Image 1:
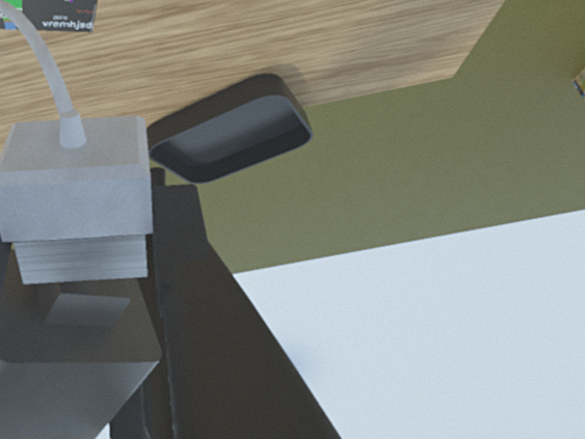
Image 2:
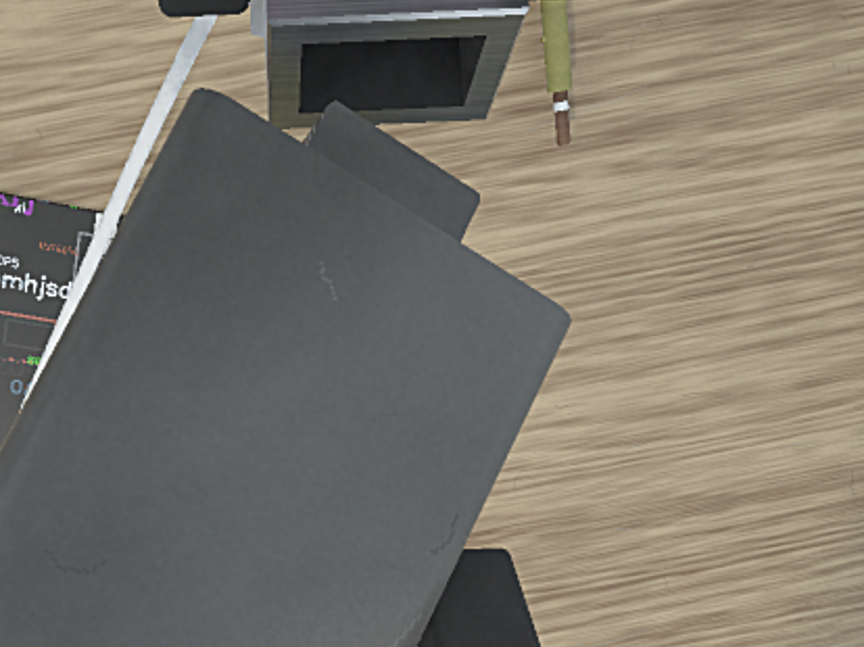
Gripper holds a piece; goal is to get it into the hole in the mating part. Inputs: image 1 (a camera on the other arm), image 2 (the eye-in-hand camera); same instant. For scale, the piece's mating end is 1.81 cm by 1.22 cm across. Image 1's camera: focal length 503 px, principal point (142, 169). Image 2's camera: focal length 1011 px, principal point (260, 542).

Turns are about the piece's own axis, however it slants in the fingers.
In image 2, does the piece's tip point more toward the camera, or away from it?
away

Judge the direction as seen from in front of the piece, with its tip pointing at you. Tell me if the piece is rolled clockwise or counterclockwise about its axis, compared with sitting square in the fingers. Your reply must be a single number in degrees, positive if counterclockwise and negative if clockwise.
16

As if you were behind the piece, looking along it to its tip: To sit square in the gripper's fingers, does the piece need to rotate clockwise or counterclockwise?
counterclockwise

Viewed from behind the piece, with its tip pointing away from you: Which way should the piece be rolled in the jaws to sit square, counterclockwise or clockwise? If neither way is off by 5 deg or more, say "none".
counterclockwise

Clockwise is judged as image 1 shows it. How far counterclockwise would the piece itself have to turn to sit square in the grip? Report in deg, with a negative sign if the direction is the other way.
-16
